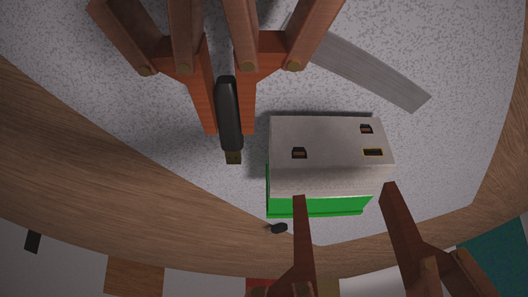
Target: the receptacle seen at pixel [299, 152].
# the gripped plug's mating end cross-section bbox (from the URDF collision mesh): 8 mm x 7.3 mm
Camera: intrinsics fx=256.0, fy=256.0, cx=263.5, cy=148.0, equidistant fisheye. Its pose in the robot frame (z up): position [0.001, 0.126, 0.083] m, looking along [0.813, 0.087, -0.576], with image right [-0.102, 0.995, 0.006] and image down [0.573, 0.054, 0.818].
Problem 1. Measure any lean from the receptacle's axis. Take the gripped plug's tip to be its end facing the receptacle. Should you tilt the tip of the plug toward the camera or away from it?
away
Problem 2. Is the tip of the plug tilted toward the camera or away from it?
toward
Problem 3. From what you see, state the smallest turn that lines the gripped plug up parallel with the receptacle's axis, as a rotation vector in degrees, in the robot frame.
[-1, 7, 0]
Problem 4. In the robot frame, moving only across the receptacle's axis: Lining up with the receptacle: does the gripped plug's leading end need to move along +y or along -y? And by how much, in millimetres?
+y, 36 mm
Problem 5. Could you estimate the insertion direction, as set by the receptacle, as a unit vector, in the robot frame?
[0.99, 0.10, 0.00]
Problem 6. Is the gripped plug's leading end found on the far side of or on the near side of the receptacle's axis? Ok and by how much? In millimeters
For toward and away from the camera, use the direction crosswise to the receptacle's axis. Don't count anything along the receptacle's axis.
Near side, 6 mm
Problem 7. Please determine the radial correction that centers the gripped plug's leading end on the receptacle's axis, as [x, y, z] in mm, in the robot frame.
[-3.6, 35.9, -4.9]
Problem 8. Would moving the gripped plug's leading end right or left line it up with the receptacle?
Right
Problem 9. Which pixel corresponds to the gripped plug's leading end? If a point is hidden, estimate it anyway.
[234, 159]
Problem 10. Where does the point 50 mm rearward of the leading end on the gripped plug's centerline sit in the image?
[225, 81]
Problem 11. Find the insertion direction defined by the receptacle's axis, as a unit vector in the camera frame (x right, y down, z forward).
[0.00, 0.58, 0.82]
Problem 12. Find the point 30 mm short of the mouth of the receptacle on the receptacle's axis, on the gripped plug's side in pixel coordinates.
[306, 116]
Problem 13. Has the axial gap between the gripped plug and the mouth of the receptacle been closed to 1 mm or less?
Yes
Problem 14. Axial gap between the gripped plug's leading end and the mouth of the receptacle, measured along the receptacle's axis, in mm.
1 mm
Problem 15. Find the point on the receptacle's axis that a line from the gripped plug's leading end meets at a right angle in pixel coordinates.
[299, 152]
